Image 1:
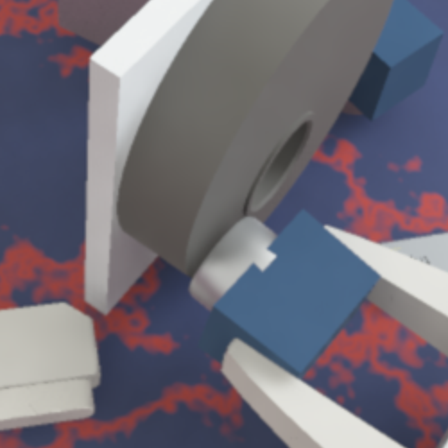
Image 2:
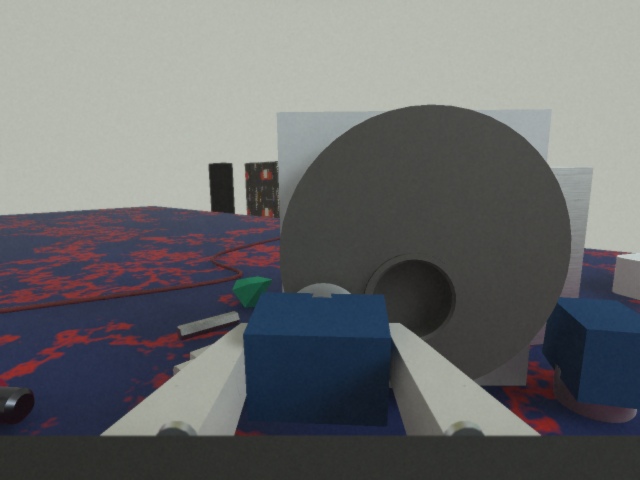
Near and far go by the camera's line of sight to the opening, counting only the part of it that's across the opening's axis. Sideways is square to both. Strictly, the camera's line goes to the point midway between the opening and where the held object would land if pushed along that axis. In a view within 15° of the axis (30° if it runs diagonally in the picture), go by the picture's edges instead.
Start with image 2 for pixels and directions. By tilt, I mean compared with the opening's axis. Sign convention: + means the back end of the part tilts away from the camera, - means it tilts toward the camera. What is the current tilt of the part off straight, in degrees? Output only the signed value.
+2
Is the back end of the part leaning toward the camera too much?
No
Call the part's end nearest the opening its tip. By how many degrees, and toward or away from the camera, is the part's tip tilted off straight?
2 degrees, toward the camera.
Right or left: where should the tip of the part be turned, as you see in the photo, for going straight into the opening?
left
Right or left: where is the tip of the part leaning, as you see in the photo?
right
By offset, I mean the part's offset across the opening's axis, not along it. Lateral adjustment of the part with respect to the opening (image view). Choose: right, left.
Right
